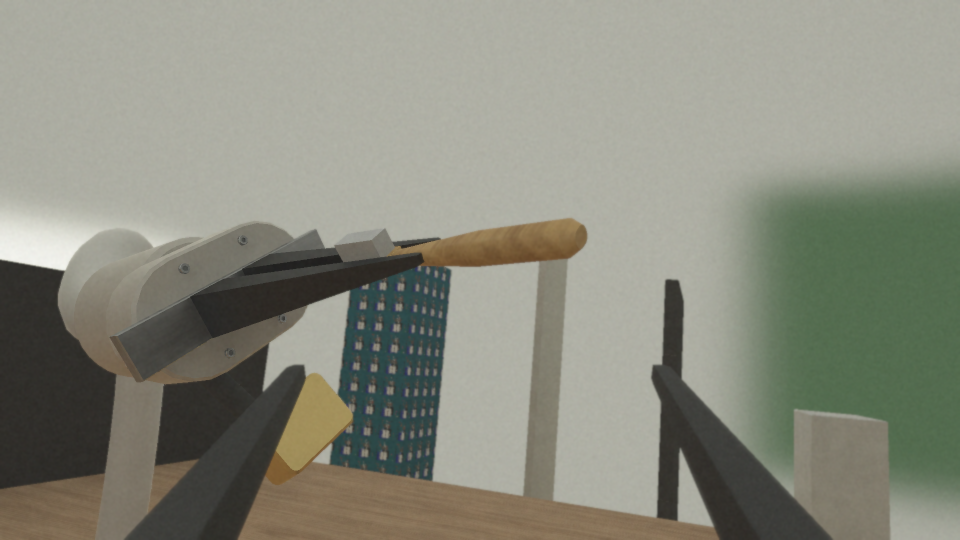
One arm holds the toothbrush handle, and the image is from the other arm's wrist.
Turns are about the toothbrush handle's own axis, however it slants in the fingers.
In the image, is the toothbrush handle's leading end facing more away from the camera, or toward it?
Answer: toward
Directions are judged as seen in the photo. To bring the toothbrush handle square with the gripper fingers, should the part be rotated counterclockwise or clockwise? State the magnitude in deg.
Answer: 9° clockwise
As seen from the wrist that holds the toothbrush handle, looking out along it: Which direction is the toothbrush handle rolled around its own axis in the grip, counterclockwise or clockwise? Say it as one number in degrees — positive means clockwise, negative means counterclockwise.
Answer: 9
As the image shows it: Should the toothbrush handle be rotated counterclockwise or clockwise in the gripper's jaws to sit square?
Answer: clockwise
